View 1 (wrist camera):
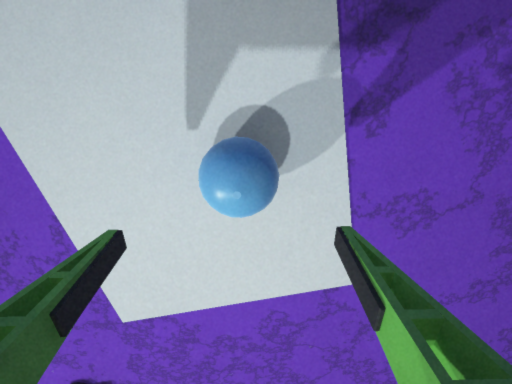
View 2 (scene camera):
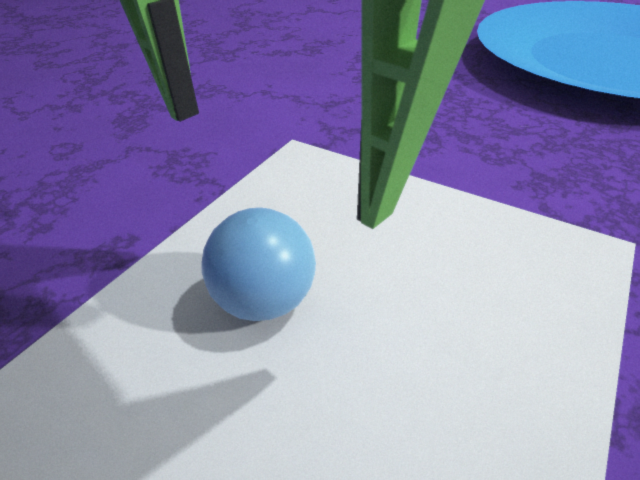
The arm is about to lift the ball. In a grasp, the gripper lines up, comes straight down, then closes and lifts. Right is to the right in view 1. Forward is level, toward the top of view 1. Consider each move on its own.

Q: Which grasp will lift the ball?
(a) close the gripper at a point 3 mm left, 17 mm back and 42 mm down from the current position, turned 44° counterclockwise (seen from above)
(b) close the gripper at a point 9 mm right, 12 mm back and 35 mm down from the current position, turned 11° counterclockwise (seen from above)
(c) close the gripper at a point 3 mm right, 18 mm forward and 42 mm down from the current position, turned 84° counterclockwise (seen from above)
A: (c)
